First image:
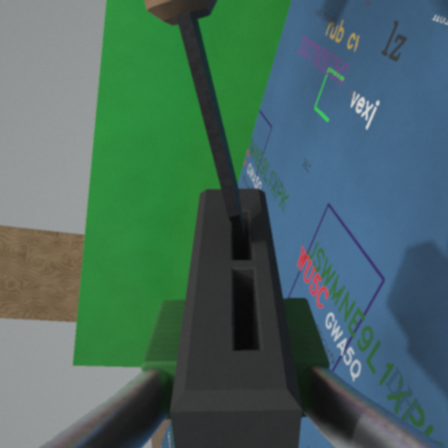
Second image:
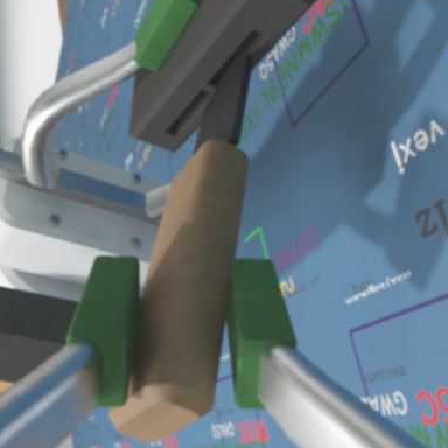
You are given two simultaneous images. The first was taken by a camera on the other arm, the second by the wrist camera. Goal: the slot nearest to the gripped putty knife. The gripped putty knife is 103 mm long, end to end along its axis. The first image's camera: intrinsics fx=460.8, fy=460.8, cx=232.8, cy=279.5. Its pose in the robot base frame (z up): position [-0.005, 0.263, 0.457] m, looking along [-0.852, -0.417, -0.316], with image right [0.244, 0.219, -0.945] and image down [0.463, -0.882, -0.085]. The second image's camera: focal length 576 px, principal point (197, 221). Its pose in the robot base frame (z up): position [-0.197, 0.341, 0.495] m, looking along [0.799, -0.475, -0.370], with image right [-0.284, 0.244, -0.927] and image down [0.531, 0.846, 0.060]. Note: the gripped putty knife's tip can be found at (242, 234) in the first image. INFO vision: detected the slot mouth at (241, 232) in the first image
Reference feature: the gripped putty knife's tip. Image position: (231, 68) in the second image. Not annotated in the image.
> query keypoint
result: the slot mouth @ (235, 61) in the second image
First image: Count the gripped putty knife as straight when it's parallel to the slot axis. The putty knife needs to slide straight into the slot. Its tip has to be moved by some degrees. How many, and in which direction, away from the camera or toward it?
6 degrees, away from the camera.
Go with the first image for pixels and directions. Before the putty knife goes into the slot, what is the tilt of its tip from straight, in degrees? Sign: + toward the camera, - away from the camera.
+6°
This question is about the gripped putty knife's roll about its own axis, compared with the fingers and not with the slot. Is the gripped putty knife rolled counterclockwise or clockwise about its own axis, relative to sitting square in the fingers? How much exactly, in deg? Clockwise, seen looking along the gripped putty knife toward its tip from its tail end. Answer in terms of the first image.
Clockwise, 29°
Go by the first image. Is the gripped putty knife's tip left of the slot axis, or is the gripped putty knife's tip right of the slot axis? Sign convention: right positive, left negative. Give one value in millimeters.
+0.1
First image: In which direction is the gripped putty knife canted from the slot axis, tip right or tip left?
Right
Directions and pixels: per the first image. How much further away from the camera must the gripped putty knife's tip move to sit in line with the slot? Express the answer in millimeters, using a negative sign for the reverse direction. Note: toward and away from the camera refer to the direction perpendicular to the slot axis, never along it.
+2.3
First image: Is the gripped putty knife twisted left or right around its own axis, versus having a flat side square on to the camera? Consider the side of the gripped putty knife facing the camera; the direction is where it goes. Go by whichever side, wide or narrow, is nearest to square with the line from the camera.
Left
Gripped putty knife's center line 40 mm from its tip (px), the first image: (190, 28)
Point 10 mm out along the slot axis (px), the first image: (241, 189)
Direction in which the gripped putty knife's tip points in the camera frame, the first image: [0.24, 0.87, 0.43]
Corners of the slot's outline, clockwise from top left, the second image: (253, 30), (266, 36), (219, 88), (207, 83)
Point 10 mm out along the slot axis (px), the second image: (235, 88)
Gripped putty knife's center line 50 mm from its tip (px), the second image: (204, 194)
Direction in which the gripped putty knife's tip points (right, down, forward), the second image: [0.16, -0.74, 0.66]
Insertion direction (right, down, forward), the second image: [0.02, -0.87, 0.49]
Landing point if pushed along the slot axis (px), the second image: (231, 66)
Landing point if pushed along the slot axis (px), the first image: (242, 237)
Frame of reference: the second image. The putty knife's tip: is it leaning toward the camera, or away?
away
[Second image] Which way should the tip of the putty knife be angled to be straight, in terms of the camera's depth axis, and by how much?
Toward the camera, 13°
